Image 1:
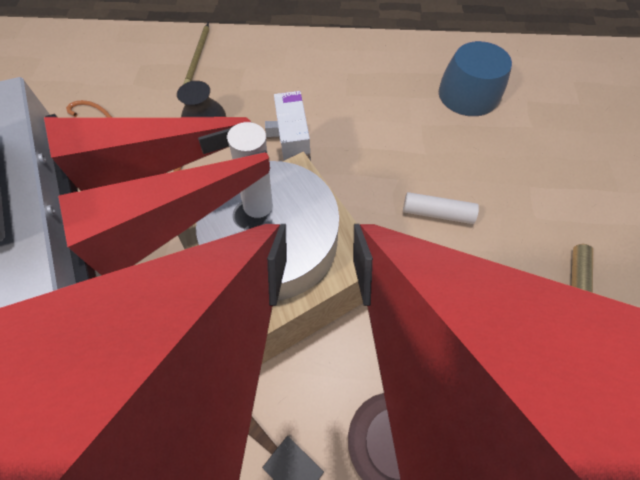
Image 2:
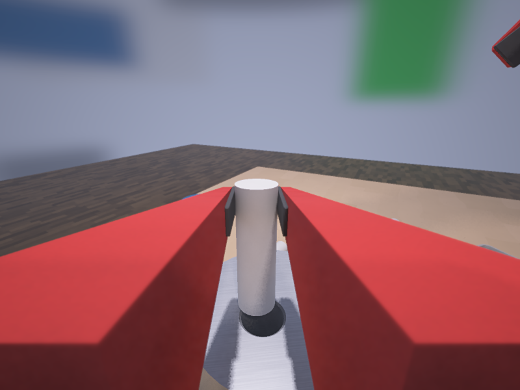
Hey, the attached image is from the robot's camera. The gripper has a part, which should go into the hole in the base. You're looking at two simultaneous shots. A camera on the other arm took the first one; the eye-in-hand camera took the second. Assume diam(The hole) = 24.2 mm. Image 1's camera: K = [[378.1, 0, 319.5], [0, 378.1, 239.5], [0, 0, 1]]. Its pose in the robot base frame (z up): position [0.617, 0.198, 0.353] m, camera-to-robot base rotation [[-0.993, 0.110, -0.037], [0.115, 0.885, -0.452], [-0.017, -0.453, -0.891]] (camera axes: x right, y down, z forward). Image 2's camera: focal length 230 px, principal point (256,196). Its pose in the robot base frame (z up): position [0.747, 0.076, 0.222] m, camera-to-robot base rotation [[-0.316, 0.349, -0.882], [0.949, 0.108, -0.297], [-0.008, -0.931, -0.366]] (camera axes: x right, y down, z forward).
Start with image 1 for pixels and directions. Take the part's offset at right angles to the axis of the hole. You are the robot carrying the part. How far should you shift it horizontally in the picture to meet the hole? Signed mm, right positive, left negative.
-7.4 mm

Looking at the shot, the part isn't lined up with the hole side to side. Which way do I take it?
Left

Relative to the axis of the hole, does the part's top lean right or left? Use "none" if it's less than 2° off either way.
Right

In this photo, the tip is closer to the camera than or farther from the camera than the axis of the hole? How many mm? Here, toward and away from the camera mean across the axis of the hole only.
Farther, 4.1 mm

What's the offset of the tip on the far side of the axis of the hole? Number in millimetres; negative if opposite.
4.1
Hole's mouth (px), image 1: (250,214)
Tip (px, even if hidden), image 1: (258,205)
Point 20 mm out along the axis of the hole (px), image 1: (245,199)
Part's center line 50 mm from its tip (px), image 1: (250,162)
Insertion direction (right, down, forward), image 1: [0.02, 0.45, 0.89]
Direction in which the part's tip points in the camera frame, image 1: [-0.05, 0.47, 0.88]
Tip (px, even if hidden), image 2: (256,302)
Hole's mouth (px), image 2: (262,315)
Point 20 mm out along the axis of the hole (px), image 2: (262,287)
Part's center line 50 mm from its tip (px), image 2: (256,225)
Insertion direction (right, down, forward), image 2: [0.01, 0.93, 0.37]
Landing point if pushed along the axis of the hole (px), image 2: (256,304)
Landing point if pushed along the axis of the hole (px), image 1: (258,206)

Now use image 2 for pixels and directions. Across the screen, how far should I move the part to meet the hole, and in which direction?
3.4 mm to the right
